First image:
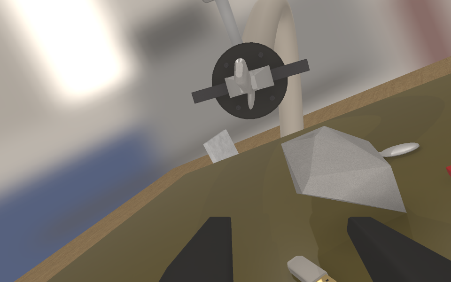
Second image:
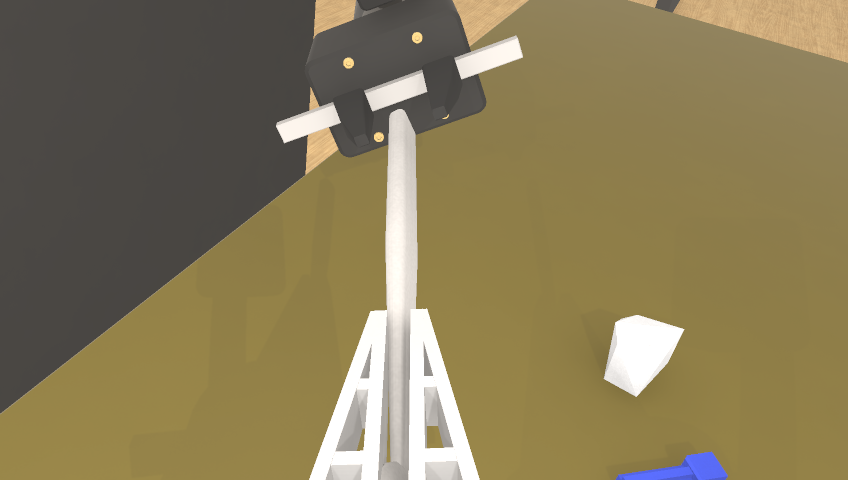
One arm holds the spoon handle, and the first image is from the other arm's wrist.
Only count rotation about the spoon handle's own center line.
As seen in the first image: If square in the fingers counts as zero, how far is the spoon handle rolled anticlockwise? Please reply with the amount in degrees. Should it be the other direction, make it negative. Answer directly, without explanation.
-18
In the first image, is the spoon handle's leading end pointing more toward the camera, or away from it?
toward
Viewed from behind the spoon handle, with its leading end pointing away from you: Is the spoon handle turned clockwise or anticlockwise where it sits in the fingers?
anticlockwise
